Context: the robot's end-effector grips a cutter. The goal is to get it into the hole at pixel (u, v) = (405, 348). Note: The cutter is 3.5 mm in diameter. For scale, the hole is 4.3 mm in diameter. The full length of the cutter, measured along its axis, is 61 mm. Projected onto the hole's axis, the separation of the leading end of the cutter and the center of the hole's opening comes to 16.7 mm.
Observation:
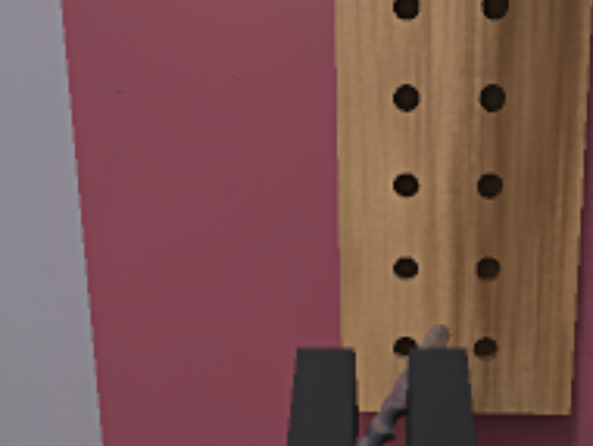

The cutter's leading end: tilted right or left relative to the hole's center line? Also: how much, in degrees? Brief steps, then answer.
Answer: Leading end at (439, 334)
50 mm back along its center line: (376, 441)
If it were straight, that would be at (437, 440)
The difference has a component of 60.5 px left
At about 9.16 px/mm, that's 60.5 / 9.16 = 6.6 mm
Its back end leans asin(6.6 / 50) = 8° that way, so its leading end points right
Answer: Right, 8°

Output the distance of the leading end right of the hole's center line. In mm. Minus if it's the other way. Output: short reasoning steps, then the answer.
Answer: Leading end at (439, 334), hole at (405, 348)
Gap along the axis ≈ 16.7 mm
Pushed straight in, it lands at (439, 311)
Its miss has a component of 33.8 px right
Scale that way ≈ 5.83 px/mm
Offset = 33.8 / 5.83 = 5.8 mm
Answer: 5.8

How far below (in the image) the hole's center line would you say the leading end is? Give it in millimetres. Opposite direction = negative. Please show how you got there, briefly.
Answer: Leading end at (439, 334), hole at (405, 348)
Gap along the axis ≈ 16.7 mm
Pushed straight in, it lands at (439, 311)
Its miss has a component of 37.1 px up in the image
Scale that way ≈ 5.7 px/mm
Offset = 37.1 / 5.7 = 6.5 mm
Answer: -6.5

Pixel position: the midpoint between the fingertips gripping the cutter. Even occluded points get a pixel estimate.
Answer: (381, 380)

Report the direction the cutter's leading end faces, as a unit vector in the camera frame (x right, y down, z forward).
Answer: [0.18, -0.31, 0.93]

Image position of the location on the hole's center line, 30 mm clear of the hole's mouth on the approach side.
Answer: (398, 399)

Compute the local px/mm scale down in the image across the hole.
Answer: 5.6

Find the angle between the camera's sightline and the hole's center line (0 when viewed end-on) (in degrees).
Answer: 14°
